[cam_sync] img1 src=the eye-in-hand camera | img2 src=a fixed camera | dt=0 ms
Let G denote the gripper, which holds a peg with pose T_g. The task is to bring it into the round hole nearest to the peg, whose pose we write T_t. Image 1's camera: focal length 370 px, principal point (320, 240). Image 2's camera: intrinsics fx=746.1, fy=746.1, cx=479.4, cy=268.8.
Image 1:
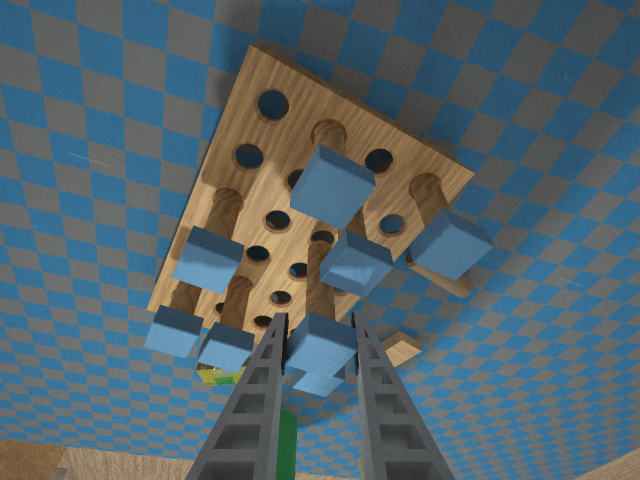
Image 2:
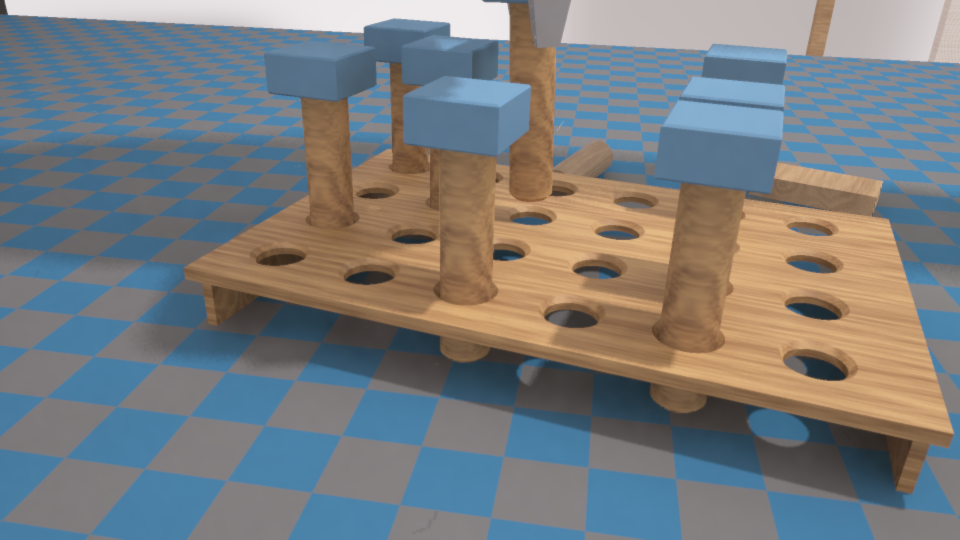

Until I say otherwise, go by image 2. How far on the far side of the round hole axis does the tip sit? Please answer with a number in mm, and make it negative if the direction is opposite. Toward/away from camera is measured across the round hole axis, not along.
-1.5
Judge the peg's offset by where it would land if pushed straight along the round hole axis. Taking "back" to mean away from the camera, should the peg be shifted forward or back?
back
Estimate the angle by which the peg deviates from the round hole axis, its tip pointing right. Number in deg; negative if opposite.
2
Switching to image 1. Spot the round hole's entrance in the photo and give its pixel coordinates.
(322, 241)
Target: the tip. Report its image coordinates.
(320, 248)
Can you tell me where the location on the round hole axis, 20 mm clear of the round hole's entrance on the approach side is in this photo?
(323, 266)
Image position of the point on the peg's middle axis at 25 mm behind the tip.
(320, 281)
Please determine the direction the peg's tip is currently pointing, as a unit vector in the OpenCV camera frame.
[0.00, -0.60, 0.80]
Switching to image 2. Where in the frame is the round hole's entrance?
(530, 215)
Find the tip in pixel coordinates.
(530, 195)
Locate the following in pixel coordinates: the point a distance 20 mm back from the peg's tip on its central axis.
(531, 131)
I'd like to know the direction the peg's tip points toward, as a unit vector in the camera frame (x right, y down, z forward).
[0.02, 0.89, 0.45]
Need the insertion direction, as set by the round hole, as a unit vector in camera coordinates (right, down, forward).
[-0.02, 0.90, 0.44]
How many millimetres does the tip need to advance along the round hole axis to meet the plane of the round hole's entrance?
7.0 mm
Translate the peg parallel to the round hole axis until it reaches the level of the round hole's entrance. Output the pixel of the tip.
(529, 217)
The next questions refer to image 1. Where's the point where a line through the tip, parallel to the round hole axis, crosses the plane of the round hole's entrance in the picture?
(320, 240)
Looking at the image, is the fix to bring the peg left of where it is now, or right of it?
The fix is to bring it right.
